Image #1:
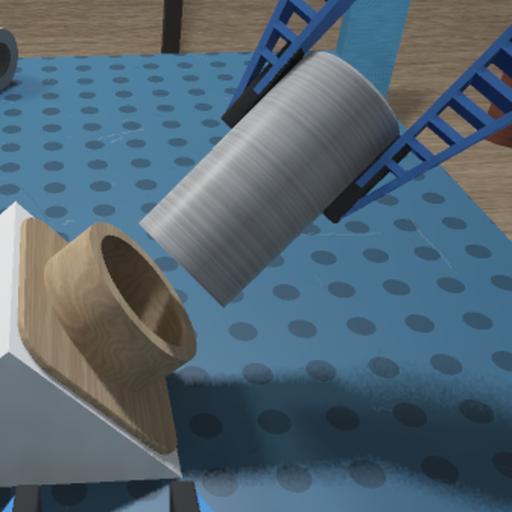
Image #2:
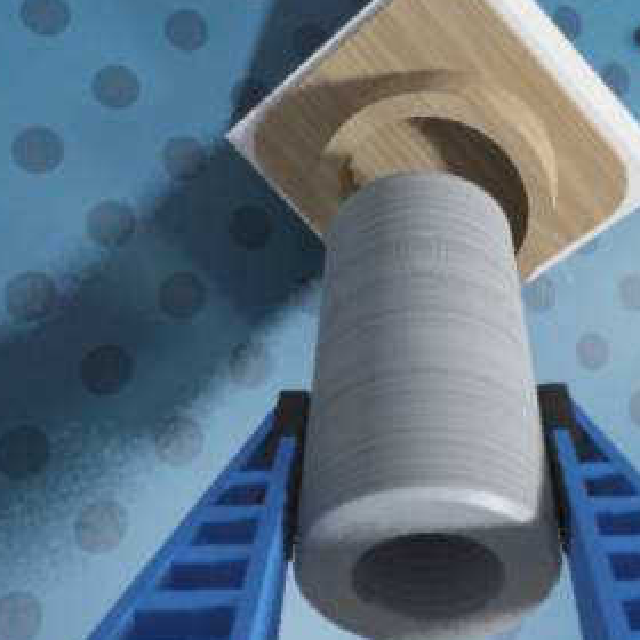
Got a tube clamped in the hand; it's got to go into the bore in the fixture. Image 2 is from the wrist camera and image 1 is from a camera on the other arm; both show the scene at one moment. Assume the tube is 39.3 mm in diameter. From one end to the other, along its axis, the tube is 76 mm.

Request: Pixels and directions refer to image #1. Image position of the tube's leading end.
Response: [181, 265]

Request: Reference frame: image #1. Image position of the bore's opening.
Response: [145, 289]

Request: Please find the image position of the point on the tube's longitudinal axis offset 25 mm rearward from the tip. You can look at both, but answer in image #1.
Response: [236, 211]

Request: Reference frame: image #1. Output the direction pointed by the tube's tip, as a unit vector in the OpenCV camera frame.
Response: [-0.70, 0.70, 0.12]

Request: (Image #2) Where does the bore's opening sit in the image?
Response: [430, 209]

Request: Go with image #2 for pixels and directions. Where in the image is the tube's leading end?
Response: [419, 246]

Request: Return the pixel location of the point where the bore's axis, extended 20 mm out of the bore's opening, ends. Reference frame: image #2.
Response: [415, 247]

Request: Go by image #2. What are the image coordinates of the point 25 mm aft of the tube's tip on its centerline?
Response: [421, 329]

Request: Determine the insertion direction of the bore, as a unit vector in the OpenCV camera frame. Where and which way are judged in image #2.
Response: [0.18, -0.35, 0.92]

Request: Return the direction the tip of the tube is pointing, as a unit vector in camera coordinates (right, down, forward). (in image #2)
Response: [-0.01, -0.56, 0.83]

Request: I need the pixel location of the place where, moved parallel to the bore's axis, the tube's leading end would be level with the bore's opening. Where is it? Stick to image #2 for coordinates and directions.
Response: [430, 219]

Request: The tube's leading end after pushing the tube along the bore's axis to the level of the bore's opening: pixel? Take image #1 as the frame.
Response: [148, 289]

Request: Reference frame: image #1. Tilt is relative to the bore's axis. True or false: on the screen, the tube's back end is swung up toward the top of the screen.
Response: True

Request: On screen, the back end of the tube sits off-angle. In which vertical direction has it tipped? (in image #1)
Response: Up

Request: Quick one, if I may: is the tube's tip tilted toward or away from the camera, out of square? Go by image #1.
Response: Toward

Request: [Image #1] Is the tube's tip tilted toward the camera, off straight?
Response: Yes.
